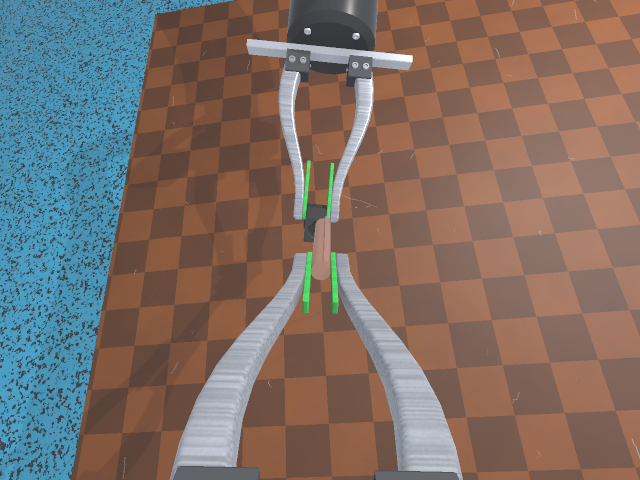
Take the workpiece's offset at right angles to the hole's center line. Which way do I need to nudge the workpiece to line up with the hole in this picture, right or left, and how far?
Left, 5 mm

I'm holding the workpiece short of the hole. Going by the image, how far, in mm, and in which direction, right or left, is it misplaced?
5 mm, right

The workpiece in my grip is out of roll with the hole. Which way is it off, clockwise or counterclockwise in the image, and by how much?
Clockwise, by 20°.

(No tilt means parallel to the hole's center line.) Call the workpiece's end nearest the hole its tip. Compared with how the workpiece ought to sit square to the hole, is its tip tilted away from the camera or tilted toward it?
Toward it

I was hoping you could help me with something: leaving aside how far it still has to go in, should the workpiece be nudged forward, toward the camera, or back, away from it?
back

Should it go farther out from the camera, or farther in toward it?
Farther out from the camera, 8 mm.

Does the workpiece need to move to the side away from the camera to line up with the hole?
Yes
